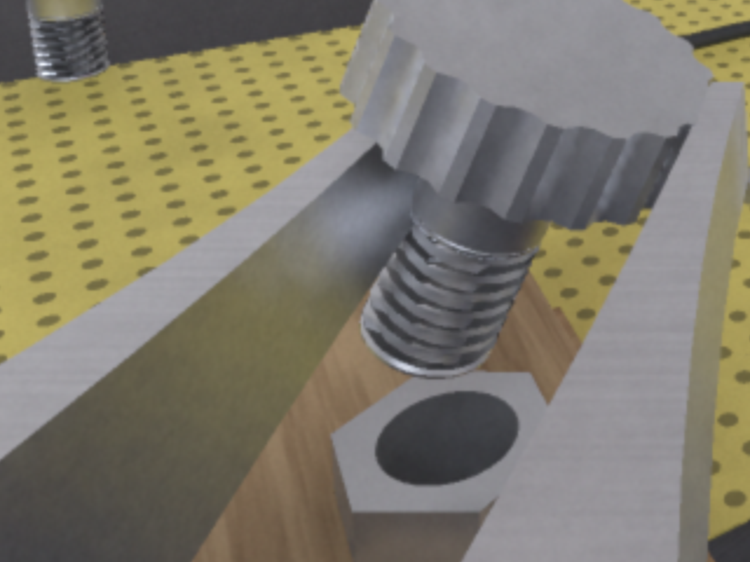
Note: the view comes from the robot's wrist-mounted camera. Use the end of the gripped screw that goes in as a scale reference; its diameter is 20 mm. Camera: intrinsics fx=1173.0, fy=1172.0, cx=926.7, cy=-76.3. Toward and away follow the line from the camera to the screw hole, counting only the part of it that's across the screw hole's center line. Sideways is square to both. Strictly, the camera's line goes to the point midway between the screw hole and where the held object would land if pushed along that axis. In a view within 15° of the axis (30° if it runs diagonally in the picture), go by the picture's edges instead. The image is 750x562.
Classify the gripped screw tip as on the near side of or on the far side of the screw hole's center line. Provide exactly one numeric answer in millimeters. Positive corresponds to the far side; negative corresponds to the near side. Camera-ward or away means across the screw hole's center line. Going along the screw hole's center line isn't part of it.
-2.8
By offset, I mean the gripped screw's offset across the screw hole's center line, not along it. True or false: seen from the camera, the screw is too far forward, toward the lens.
True
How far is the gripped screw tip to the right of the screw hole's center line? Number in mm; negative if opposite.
-2.6
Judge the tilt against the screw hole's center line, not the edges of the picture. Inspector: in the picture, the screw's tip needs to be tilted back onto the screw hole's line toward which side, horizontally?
Right
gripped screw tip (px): (426, 334)
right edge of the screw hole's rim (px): (518, 422)
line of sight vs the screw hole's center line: 50.4 degrees
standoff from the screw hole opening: 21.2 mm
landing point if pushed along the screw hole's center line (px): (431, 451)
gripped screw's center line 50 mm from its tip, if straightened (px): (412, 22)
